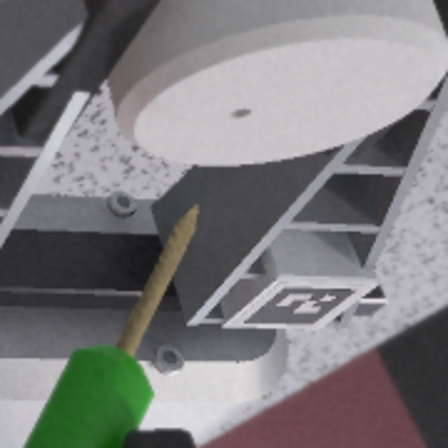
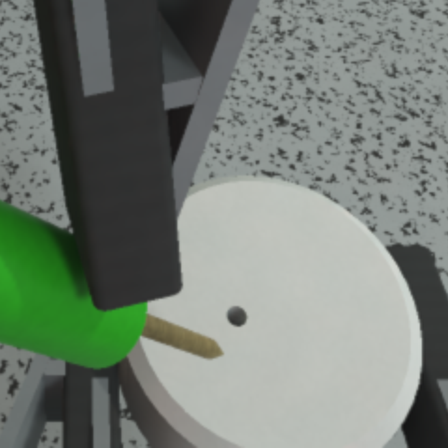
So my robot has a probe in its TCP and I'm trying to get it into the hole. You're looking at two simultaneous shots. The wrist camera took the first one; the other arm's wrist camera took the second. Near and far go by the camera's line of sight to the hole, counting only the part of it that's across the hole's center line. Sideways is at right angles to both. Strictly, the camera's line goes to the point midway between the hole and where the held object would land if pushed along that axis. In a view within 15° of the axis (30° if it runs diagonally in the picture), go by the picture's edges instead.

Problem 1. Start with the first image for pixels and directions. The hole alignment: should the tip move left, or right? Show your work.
Tip at (196, 205), hole at (240, 113)
Gap along the axis ≈ 8.4 mm
Pushed straight in, it lands at (180, 137)
Its miss has a component of 64.1 px left
Scale that way ≈ 9.32 px/mm
Offset = 64.1 / 9.32 = 6.9 mm
Answer: right
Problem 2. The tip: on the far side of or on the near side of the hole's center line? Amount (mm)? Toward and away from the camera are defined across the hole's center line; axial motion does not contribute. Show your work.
The first image: tip at (196, 205), hole at (240, 113)
The second image: tip at (222, 353), hole at (236, 316)
Let g be the gap along the axis, d the offset away from the first image's camera, and s the offset to the right in the first image
s ≈ -6.9 mm
In the first image it looks 9.1 mm out along the axis: 0.92 g + 0.39 d + 0.01 s = 9.1
In the second image it looks 0.0 mm across the axis (right is positive): 0.89 d + 0.46 s = 0.0
Solving: g = 8.5 mm, d = 3.6 mm
Answer: far side, 3.6 mm
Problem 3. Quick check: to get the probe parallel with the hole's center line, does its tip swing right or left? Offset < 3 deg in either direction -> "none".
left
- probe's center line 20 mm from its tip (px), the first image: (123, 352)
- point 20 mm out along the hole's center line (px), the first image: (287, 285)
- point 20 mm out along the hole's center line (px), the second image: (265, 239)
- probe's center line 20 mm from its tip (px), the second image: (117, 315)
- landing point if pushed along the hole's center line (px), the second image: (212, 380)
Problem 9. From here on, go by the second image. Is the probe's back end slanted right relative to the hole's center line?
no
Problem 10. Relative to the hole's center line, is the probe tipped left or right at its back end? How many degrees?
left, 27 deg
